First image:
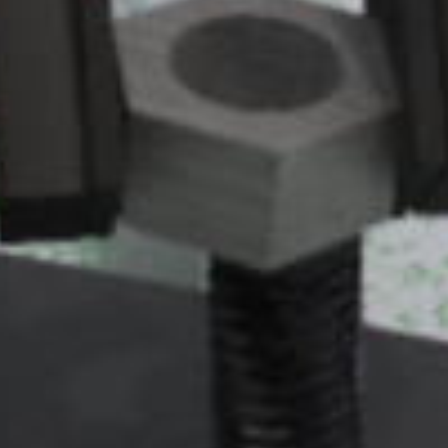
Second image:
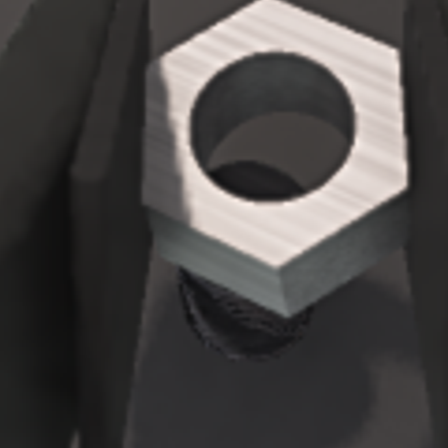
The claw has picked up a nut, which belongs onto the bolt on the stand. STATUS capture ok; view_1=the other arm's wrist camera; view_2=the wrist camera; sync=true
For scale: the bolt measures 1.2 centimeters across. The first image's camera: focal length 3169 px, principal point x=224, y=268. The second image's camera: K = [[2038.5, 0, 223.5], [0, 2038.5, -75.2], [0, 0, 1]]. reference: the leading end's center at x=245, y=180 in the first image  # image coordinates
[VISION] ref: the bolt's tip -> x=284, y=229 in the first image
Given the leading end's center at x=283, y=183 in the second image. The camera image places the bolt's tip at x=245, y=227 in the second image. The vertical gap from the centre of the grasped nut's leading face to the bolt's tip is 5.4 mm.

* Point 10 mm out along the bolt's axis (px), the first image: x=283, y=110
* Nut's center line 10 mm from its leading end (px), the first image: x=256, y=64
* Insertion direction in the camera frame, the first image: [0.02, 0.84, 0.53]
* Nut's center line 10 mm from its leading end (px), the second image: x=272, y=127
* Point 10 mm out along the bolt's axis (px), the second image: x=243, y=185
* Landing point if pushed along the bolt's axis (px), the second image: x=283, y=206
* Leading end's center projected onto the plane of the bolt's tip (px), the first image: x=245, y=244

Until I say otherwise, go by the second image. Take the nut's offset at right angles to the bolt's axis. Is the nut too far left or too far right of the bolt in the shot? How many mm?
Right, 3.1 mm

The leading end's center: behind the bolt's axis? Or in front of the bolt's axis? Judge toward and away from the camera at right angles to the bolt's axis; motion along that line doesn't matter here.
Behind

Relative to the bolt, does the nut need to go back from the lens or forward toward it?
Forward toward the lens, 1.7 mm.

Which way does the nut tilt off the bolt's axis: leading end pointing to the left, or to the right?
Right

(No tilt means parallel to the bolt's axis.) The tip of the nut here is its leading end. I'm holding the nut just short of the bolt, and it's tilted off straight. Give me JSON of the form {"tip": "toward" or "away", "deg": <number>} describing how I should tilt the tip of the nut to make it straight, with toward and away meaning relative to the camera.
{"tip": "away", "deg": 5}

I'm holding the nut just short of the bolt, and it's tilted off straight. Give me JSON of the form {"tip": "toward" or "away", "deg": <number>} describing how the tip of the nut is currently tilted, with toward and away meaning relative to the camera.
{"tip": "toward", "deg": 5}

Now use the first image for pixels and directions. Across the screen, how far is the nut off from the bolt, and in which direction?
2.8 mm to the left
